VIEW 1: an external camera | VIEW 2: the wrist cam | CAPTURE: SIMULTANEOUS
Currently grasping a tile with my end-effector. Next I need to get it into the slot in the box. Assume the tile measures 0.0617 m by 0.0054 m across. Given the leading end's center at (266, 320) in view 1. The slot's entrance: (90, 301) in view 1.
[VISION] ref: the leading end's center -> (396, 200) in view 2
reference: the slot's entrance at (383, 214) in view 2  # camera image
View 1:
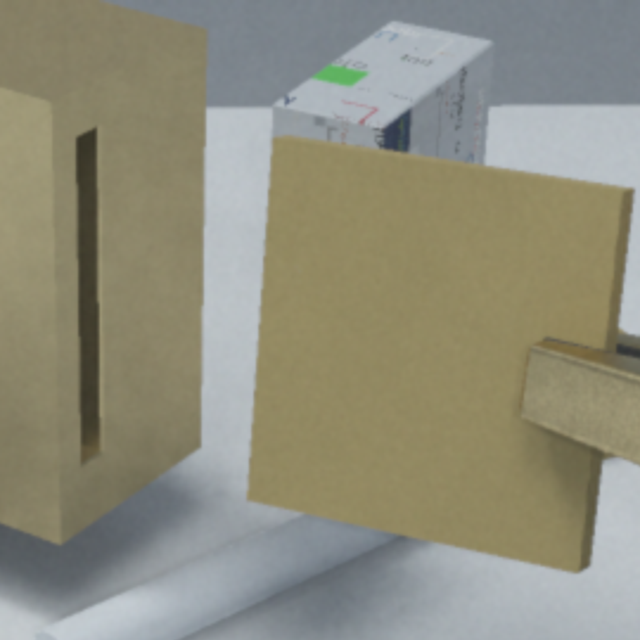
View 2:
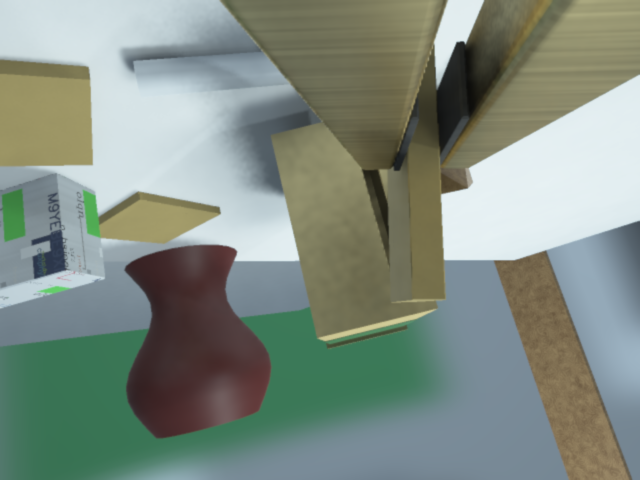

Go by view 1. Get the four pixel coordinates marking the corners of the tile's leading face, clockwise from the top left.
(271, 137), (287, 134), (261, 494), (245, 500)

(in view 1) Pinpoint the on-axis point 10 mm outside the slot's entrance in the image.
(137, 316)

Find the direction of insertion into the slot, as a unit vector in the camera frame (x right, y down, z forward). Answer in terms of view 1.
[-0.86, -0.31, 0.39]

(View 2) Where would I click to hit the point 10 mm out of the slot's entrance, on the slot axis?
(385, 206)

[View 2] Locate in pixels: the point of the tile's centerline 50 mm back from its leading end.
(414, 141)

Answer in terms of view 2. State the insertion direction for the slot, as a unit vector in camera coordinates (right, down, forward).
[0.07, 0.24, 0.97]

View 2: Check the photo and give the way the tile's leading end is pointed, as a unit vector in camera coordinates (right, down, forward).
[0.10, 0.14, 0.98]

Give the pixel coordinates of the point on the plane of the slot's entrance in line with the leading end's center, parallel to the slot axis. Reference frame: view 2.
(387, 231)

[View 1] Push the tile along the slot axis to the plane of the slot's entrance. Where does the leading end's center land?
(90, 265)

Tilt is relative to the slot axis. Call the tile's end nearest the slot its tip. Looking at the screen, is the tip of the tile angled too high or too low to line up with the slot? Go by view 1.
Too low

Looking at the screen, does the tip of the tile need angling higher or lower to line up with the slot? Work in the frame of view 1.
Higher

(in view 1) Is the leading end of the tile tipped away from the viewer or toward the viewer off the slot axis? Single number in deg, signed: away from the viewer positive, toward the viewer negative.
0

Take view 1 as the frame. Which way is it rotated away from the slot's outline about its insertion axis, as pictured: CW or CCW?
CW

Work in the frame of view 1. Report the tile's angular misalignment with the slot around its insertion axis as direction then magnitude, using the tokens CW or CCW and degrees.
CW 14

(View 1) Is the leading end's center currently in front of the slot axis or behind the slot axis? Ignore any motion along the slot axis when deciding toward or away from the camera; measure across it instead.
in front
